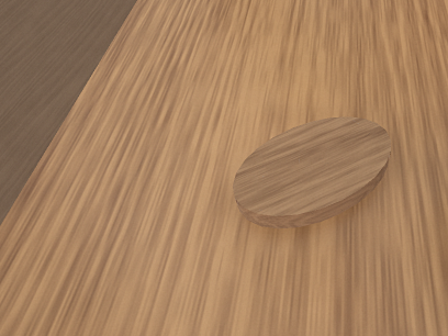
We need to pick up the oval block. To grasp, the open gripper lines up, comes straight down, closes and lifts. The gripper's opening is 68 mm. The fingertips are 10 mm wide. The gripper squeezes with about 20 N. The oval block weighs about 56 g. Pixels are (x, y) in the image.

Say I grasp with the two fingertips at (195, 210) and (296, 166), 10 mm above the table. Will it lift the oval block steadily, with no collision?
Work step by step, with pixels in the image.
Way in: a finger hits the oval block at (299, 166).
Answer: No
